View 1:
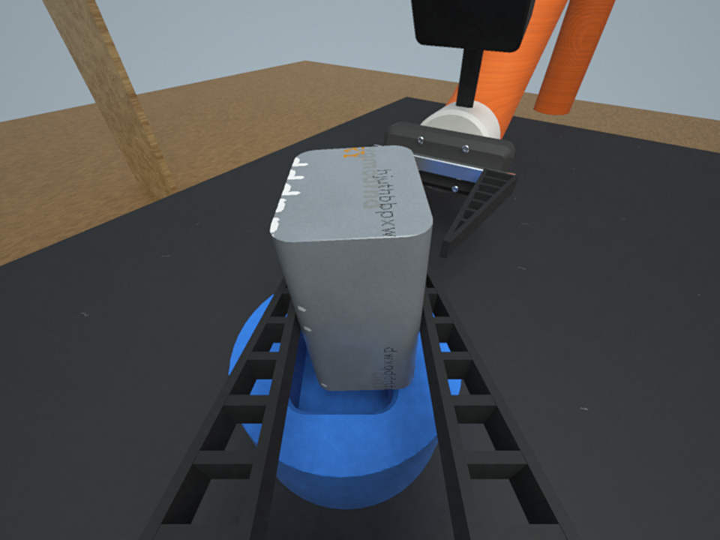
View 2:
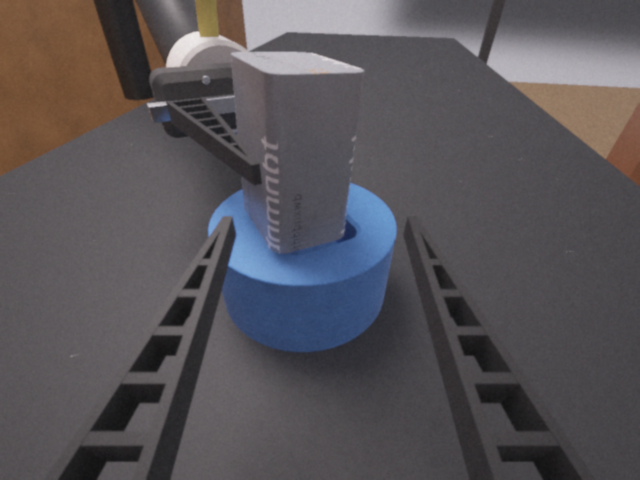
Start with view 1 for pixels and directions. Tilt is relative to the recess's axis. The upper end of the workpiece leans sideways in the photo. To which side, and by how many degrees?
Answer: Left, 3°
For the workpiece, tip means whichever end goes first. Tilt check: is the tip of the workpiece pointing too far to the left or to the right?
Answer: right
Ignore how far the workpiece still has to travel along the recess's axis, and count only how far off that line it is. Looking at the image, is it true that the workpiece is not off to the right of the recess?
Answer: No
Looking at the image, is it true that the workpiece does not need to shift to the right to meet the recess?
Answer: Yes
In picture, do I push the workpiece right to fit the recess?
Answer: No
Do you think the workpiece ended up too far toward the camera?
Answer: No
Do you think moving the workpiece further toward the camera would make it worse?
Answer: No
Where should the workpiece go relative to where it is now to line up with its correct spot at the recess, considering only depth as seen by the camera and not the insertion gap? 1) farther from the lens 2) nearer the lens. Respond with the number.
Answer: 2
